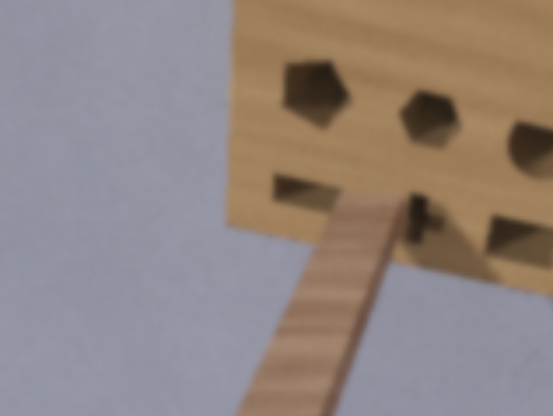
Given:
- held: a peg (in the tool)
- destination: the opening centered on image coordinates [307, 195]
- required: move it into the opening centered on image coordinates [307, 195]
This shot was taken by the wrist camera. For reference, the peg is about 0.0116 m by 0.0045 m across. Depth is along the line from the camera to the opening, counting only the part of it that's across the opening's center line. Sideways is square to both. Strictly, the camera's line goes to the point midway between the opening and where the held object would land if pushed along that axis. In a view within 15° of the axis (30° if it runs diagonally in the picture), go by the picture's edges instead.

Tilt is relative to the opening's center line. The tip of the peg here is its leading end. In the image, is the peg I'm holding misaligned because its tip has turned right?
No

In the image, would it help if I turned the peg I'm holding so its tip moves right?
Yes

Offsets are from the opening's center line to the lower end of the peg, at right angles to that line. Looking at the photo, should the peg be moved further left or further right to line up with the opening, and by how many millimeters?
Further left, 11.2 mm

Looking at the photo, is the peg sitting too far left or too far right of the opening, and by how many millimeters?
Too far right, 11.2 mm

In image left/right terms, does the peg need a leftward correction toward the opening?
Yes

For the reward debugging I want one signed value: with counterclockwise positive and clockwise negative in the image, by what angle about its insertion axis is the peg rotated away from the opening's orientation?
13.5°

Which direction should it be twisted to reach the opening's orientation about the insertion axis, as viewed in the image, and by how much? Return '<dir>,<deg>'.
clockwise,13.5

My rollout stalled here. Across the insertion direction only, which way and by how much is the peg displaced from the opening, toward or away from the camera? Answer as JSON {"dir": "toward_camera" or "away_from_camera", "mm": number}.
{"dir": "toward_camera", "mm": 10.4}

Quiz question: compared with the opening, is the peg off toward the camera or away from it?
Toward it

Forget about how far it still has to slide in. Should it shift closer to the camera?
No

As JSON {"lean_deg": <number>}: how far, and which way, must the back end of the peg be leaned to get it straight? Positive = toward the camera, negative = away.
{"lean_deg": 4.9}

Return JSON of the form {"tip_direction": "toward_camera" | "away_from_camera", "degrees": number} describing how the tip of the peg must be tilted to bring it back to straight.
{"tip_direction": "away_from_camera", "degrees": 4.9}

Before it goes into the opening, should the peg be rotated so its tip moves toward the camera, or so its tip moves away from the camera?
It should be rotated so its tip moves away from the camera.
